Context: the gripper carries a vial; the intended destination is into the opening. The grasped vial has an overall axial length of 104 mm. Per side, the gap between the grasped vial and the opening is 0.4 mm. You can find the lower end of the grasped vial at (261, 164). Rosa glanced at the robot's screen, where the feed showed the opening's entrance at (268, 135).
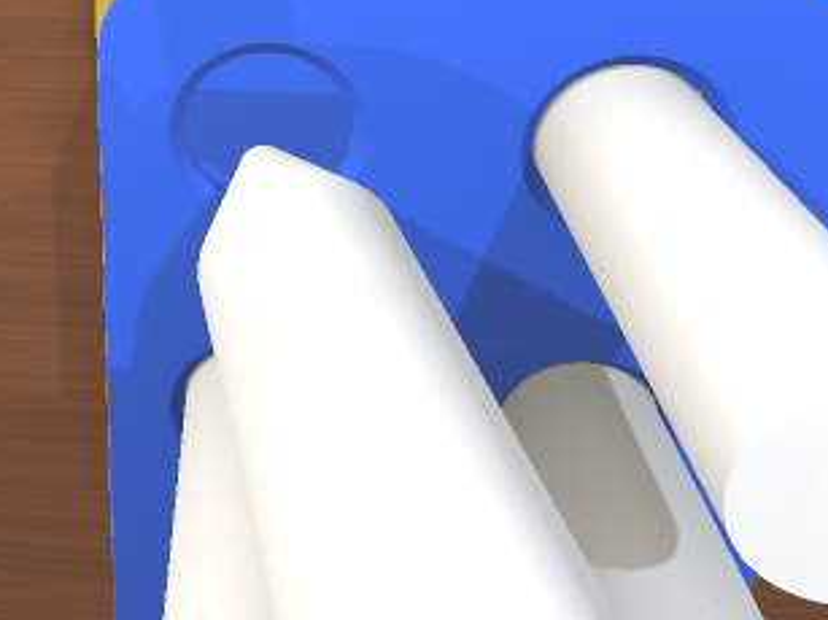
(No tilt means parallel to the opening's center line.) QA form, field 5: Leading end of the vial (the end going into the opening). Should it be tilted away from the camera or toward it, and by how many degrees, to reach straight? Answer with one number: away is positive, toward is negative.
3°
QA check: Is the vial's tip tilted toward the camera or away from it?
The tip is tilted 3° toward the camera.
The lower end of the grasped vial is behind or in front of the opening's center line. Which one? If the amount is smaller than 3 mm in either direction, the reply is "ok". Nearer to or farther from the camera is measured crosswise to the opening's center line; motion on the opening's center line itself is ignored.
ok
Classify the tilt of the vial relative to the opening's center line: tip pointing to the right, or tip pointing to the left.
Left
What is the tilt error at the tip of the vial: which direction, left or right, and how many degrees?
Left, 12°
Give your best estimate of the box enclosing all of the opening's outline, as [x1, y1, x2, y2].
[183, 57, 354, 210]
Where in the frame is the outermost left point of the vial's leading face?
(240, 166)
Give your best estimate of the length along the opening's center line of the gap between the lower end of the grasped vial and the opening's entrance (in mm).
8.7 mm
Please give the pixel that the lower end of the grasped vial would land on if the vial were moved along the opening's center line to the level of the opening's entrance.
(262, 133)
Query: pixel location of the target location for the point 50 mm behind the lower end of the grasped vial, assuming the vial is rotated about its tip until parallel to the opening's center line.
(260, 463)
